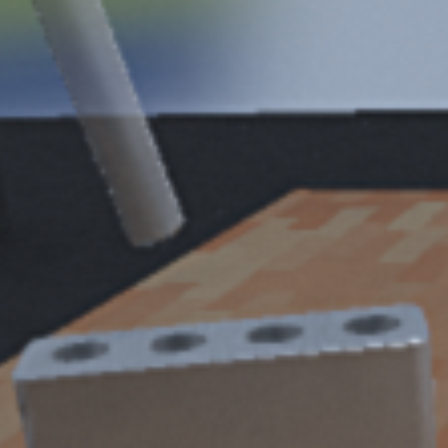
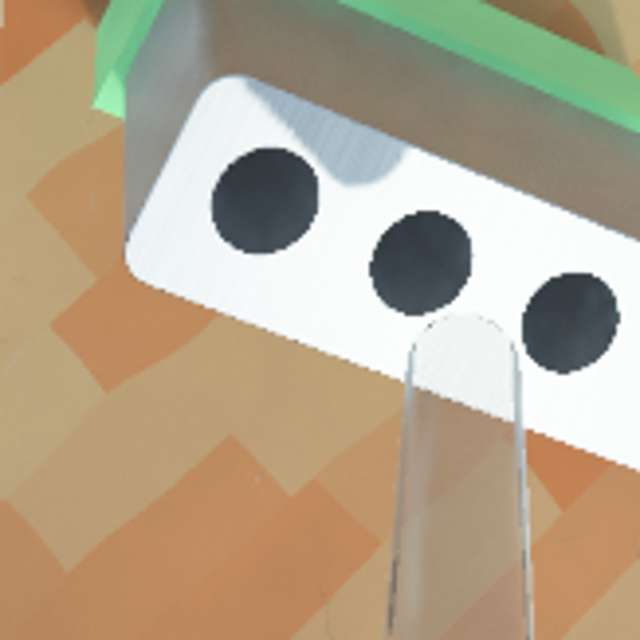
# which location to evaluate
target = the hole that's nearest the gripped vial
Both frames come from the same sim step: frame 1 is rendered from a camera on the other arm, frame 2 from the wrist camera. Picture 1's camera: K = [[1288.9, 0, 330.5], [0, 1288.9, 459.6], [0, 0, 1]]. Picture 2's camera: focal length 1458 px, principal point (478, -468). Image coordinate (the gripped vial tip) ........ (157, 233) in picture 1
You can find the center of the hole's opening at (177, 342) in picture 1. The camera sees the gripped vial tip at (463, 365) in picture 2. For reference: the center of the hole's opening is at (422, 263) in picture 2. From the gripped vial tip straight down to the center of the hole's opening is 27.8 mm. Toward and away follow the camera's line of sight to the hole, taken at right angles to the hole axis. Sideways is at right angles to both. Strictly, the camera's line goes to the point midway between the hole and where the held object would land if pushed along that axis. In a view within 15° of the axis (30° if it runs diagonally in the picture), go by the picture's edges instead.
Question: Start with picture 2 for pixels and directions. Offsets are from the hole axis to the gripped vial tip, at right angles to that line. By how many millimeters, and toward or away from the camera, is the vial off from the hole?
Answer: 2 mm toward the camera.

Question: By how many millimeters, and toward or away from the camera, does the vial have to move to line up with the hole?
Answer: 2 mm away from the camera.

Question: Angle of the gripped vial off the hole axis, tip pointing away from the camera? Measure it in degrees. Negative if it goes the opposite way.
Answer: 6

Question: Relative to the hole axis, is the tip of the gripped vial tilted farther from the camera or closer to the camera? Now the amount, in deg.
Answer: 6° farther

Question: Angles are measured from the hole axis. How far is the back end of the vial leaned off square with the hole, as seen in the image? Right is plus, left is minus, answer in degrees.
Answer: -12°

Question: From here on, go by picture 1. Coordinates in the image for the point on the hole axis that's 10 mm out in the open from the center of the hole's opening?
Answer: (171, 304)

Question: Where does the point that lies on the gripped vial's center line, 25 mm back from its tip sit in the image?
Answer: (118, 135)

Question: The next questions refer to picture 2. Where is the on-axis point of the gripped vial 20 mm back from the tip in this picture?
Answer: (461, 472)

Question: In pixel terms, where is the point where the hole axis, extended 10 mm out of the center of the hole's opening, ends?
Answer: (437, 300)

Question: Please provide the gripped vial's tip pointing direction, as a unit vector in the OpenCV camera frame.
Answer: [0.00, 0.00, 1.00]

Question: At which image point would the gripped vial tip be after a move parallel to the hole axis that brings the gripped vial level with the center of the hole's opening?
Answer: (418, 252)

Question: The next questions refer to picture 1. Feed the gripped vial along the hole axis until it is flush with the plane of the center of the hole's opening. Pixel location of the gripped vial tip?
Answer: (172, 341)
